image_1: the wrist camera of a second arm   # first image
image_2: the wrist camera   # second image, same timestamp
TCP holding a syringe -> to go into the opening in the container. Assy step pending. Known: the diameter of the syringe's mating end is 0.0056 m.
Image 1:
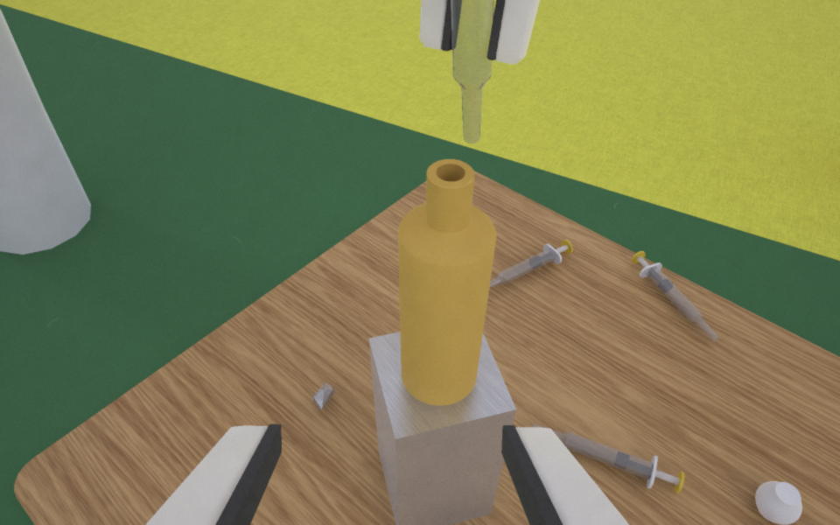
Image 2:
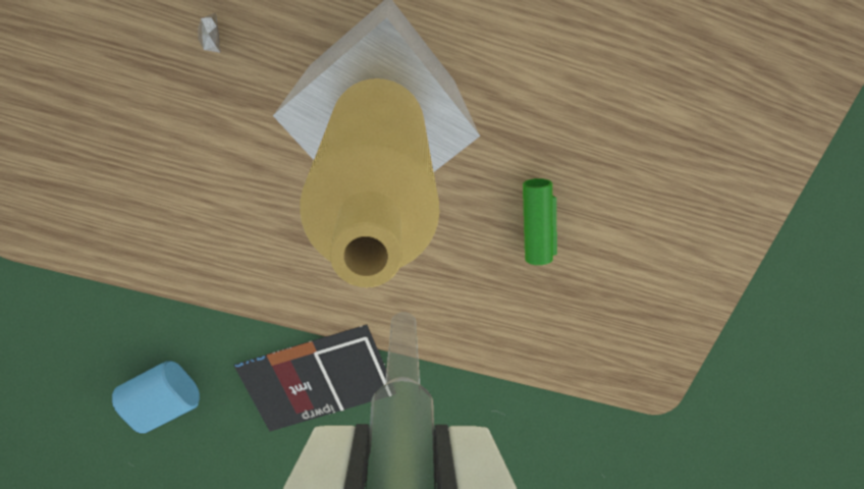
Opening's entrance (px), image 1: (450, 172)
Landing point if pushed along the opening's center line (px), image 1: (467, 188)
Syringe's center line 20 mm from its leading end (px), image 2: (402, 402)
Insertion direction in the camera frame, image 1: [-0.01, 0.70, 0.72]
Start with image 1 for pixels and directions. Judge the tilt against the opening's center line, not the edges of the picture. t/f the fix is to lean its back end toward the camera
false
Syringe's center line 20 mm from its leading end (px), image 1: (472, 75)
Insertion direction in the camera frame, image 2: [-0.05, -0.41, 0.91]
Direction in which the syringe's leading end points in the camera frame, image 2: [-0.03, -0.52, 0.85]
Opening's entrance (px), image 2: (365, 256)
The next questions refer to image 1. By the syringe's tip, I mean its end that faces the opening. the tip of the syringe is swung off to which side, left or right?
right
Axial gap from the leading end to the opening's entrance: 17.4 mm
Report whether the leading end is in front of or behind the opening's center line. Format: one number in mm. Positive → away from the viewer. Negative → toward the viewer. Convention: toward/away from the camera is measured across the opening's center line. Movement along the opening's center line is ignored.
-7.1
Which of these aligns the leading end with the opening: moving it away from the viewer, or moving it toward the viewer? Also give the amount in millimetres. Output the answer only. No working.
7.1 mm away
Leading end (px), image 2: (403, 321)
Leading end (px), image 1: (471, 138)
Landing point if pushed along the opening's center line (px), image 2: (402, 277)
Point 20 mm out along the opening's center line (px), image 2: (361, 305)
